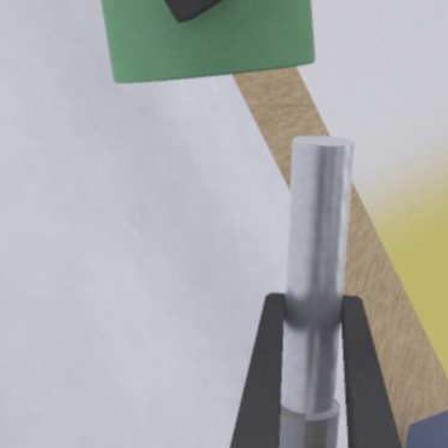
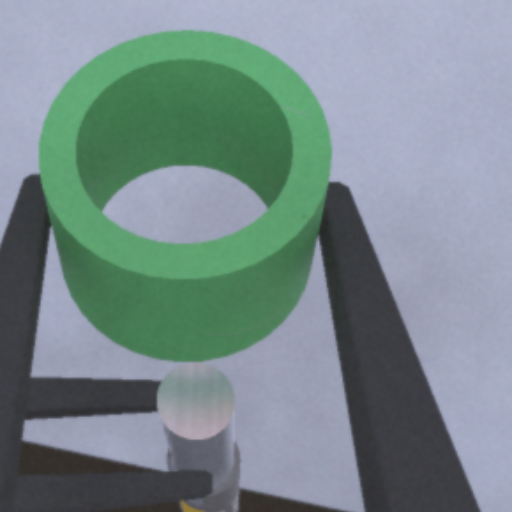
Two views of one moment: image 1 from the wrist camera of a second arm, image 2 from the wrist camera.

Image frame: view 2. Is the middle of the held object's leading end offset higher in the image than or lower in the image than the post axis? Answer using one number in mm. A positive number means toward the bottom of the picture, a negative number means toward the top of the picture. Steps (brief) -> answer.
Leading end at [184, 245], post at [195, 400]
Gap along the axis ≈ 8.1 mm
Pushed straight on, it lands at [187, 269]
Its miss has a component of 131.2 px toward the top of the picture
Scale that way ≈ 9.02 px/mm
Offset = 131.2 / 9.02 = 14.5 mm
Final answer: -14.5
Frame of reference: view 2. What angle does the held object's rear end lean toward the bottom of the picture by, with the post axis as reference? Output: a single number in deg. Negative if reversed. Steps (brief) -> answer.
Leading end at [184, 245]
10 mm back along its center line: [184, 198]
If it were straight, that would be at [181, 211]
The difference has a component of 13.3 px toward the top of the picture
At about 9.73 px/mm, that's 13.3 / 9.73 = 1.4 mm
Its rear end leans asin(1.4 / 10) = 8° that way, so its leading end points toward the bottom of the picture
Final answer: -8
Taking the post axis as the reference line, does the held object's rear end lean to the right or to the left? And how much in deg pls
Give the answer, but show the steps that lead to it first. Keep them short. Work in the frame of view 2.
Leading end at [184, 245]
10 mm back along its center line: [184, 198]
If it were straight, that would be at [181, 211]
The difference has a component of 3.4 px to the right
At about 10.48 px/mm, that's 3.4 / 10.48 = 0.3 mm
Its rear end leans asin(0.3 / 10) = 2° that way, so its leading end points to the left
Final answer: right, 2 deg
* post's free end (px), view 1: [323, 140]
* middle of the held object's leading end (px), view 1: [215, 72]
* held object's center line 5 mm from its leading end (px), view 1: [210, 31]
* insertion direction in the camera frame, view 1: [-0.04, 0.93, 0.37]
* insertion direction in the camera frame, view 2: [0.13, 0.35, 0.93]
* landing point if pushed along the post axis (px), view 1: [214, 136]
